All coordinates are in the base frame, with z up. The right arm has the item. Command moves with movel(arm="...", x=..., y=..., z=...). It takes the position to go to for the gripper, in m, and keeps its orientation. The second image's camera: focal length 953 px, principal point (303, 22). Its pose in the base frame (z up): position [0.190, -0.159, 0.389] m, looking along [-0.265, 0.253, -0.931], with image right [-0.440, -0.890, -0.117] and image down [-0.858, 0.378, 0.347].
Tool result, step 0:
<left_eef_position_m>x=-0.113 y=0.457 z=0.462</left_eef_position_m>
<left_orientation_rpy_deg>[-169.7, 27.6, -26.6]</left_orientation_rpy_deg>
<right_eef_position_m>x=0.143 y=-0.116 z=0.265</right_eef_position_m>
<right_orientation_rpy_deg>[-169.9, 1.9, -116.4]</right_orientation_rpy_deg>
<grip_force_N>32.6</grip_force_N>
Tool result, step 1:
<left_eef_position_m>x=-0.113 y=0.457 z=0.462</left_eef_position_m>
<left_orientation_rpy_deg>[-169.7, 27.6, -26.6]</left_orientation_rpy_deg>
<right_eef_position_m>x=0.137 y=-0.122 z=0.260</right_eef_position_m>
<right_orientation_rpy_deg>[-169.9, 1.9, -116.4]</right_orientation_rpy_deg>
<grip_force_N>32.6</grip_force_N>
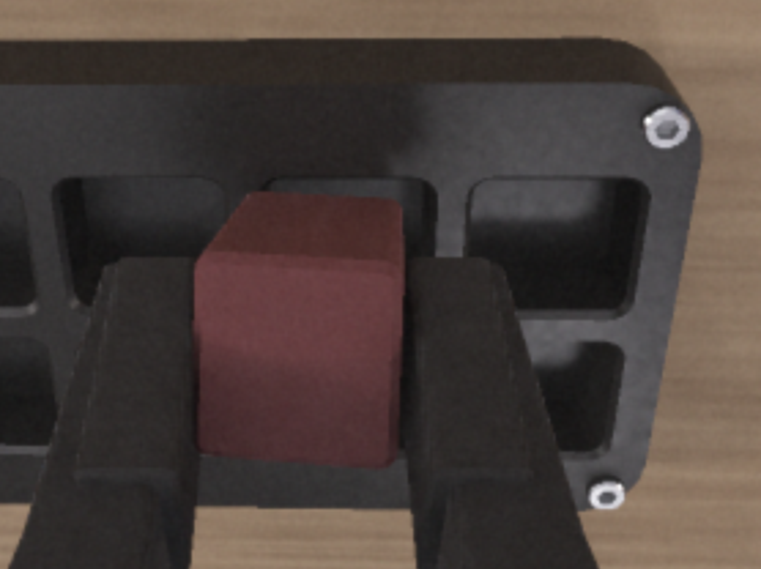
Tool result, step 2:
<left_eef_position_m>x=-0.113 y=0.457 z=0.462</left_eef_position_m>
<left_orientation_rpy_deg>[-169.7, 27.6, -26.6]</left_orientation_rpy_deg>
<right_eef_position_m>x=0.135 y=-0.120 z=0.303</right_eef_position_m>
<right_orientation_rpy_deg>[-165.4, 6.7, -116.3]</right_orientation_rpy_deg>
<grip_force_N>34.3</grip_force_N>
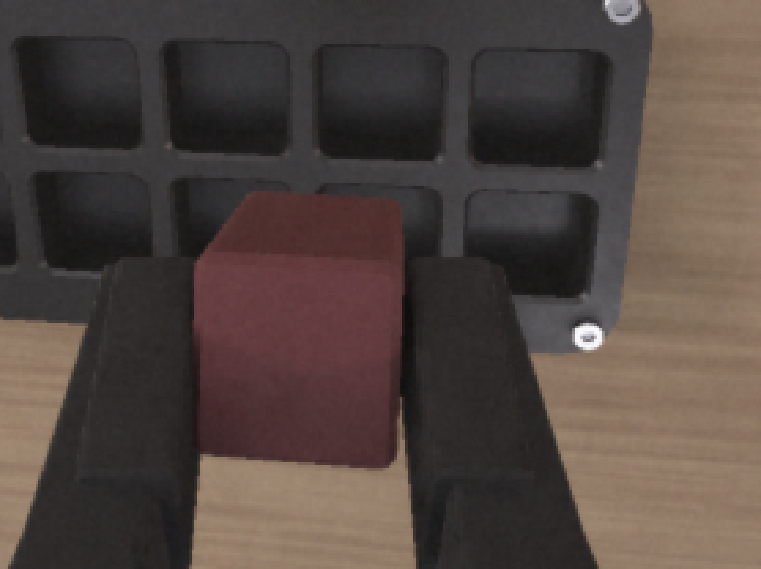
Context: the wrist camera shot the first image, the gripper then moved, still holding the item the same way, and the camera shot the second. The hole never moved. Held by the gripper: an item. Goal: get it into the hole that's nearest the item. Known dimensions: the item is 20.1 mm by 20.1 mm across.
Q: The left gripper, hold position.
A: movel(arm="left", x=-0.113, y=0.457, z=0.462)

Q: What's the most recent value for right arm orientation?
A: [-165.4, 6.7, -116.3]
